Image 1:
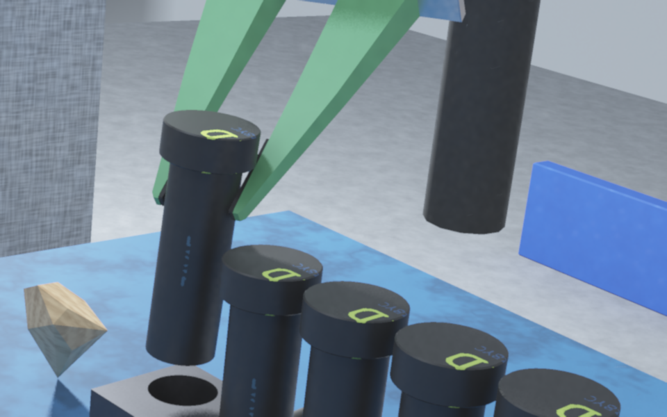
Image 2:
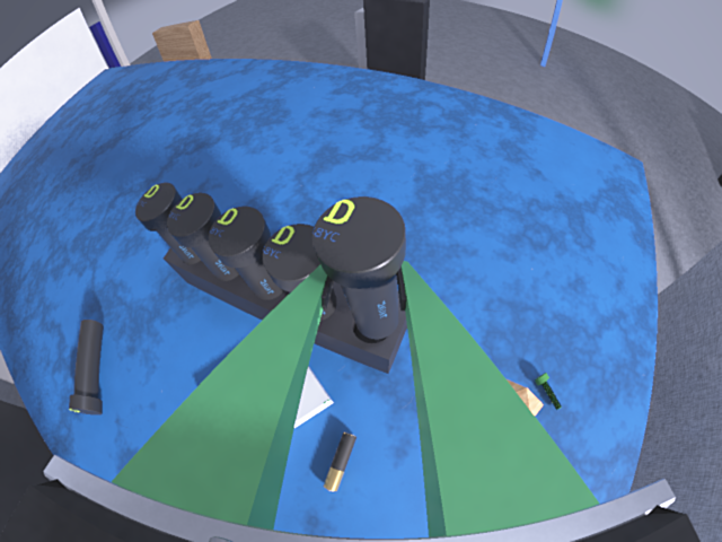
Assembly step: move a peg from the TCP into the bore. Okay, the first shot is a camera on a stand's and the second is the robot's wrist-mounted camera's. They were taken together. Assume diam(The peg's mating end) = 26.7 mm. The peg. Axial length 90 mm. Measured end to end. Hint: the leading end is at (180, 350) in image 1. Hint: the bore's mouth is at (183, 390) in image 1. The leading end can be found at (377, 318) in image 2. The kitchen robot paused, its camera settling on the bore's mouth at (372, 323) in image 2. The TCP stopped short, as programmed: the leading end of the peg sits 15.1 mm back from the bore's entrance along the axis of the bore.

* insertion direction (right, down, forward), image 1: [-0.11, 0.95, 0.30]
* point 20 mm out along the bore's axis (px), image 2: (371, 312)
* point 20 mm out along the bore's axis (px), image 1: (187, 342)
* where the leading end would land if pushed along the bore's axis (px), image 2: (377, 326)
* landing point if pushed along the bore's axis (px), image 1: (177, 386)
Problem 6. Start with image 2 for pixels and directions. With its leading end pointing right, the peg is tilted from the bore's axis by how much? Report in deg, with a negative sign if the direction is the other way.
3.1
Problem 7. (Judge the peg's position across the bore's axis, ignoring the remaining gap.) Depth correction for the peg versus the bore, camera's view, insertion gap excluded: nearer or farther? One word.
farther
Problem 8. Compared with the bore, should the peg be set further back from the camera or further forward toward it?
Further back
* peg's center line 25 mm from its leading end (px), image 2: (373, 302)
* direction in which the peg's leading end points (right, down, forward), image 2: [0.10, 0.49, 0.87]
